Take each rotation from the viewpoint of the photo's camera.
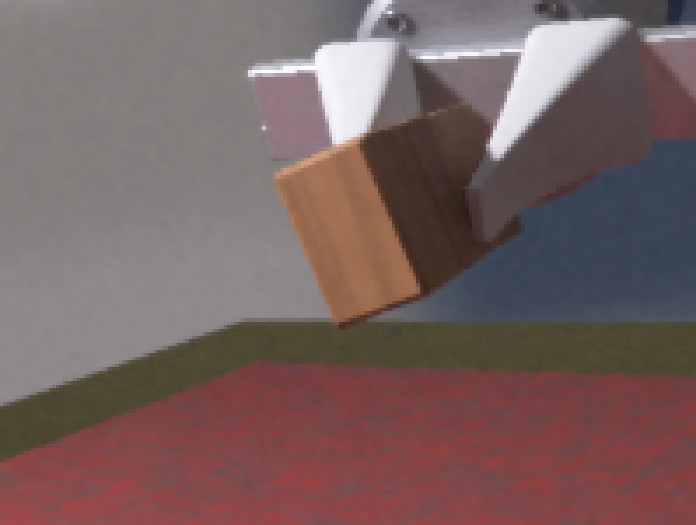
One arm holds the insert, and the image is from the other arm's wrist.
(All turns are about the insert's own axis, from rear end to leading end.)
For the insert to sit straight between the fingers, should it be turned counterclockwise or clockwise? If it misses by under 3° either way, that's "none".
clockwise
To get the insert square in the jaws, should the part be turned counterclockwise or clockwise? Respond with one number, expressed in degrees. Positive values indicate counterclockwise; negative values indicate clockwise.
-20
